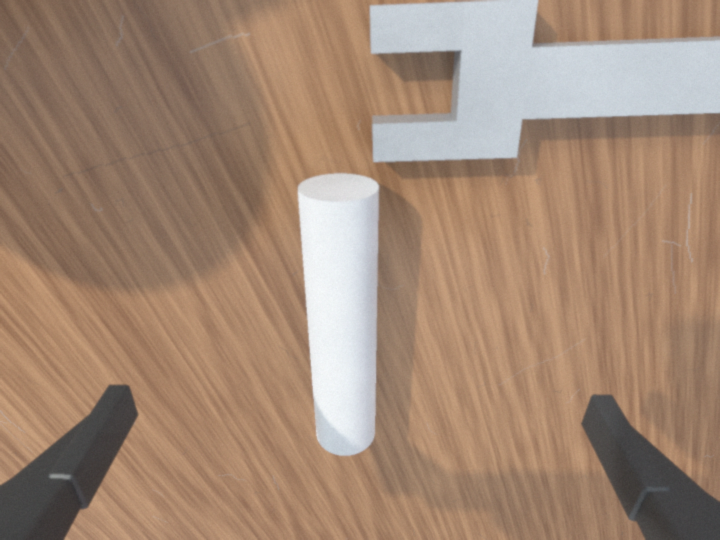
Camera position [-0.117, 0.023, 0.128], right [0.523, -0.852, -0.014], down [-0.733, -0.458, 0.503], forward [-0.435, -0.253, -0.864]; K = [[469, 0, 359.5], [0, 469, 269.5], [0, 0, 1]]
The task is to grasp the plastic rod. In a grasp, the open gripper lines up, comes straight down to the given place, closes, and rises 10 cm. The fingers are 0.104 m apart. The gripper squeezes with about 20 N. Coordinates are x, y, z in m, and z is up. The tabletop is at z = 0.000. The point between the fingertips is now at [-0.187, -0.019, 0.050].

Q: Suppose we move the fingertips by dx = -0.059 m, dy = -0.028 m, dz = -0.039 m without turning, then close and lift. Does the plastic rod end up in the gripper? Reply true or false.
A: false
